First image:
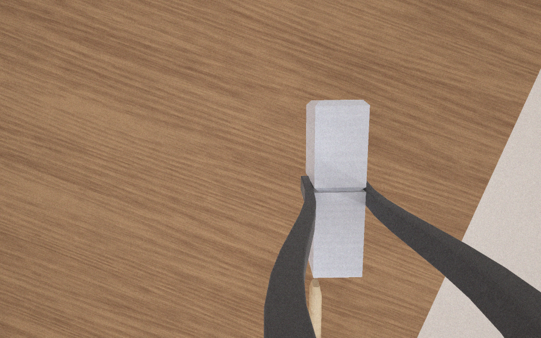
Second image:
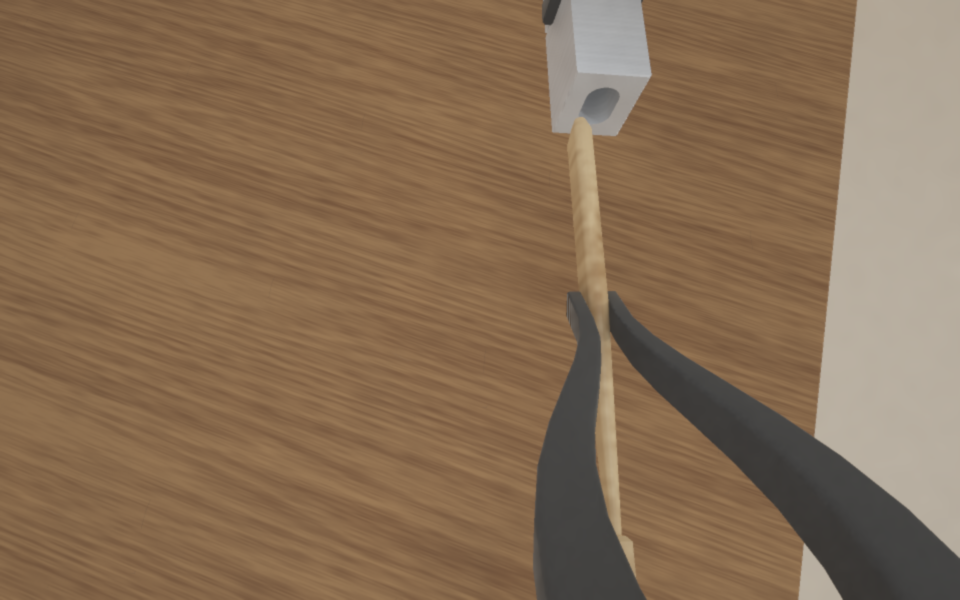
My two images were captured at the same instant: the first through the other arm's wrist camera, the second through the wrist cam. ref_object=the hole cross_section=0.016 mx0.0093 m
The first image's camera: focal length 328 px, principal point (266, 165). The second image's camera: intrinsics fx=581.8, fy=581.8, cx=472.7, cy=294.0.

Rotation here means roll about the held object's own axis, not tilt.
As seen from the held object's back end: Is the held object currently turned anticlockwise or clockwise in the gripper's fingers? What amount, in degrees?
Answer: clockwise, 4 degrees
